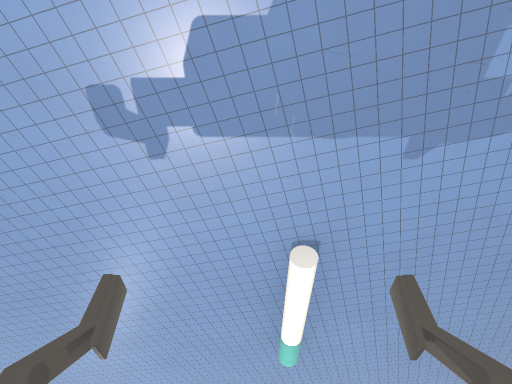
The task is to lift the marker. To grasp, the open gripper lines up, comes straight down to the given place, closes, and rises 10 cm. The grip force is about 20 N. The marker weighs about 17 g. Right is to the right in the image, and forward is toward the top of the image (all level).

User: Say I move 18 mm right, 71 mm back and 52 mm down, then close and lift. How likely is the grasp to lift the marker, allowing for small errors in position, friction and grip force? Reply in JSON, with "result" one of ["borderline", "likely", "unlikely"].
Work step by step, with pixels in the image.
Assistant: Open fingertips: (205, 272) and (368, 272)
Their height above the table: 3 mm
Way in: clear.
The fingers overlap it by 13 mm from their tips.
Width at the pads: 16 mm
Once gripped, the pads press on it head-on.
Weight: about 17 g
Center of mass: (294, 316), 47 mm horizontally from the middle of where it's gripped
The pads can hold that.
Answer: {"result": "likely"}

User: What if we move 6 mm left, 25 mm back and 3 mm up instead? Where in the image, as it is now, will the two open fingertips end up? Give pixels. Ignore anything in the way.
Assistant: (123, 321) and (363, 322)

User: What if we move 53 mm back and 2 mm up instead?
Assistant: (151, 346) and (363, 347)

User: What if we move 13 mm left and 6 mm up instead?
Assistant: (84, 297) and (361, 297)

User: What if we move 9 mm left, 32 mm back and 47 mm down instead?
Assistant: (147, 238) and (336, 238)
